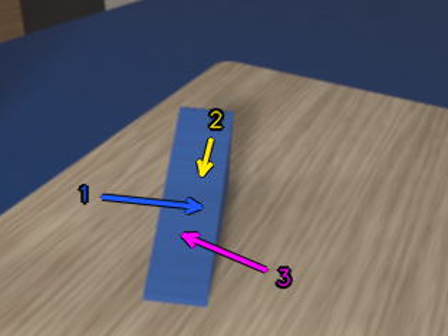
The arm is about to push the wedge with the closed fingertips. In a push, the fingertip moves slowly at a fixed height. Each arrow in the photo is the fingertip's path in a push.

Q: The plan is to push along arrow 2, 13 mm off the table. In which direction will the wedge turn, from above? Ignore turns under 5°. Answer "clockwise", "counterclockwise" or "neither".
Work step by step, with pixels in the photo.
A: The push goes from (210, 139) to (202, 174).
In the photo, it goes mostly down.
The center of mass is at (196, 194).
The push's line passes through the center of mass.
Pushing down, through the center of mass, slides it with almost no turn.
Answer: neither
